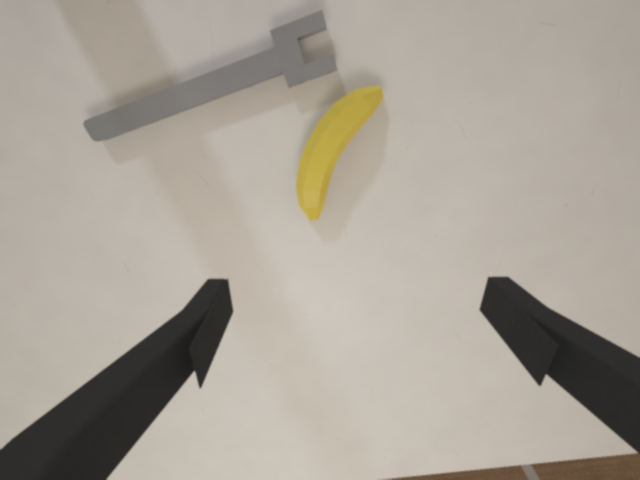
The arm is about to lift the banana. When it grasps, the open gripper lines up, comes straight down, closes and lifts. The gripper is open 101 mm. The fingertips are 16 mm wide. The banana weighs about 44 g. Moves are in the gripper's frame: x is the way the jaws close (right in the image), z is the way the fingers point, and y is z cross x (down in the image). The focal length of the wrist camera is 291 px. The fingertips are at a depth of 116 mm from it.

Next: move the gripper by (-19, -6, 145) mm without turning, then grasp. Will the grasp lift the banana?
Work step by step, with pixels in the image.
Open fingertips: (255, 188) and (375, 187)
Their height above the table: 9 mm
Way in: clear.
The fingers overlap it by 14 mm from their tips.
Width at the pads: 28 mm
Once gripped, the pads press on it about 5° from head-on.
Weight: about 44 g
Center of mass: (328, 153), 31 mm horizontally from the middle of where it's gripped
The pads can hold that.
Answer: Yes

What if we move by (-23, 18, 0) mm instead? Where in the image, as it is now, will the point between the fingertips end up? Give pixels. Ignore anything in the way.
(300, 329)

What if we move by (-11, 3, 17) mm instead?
(329, 278)
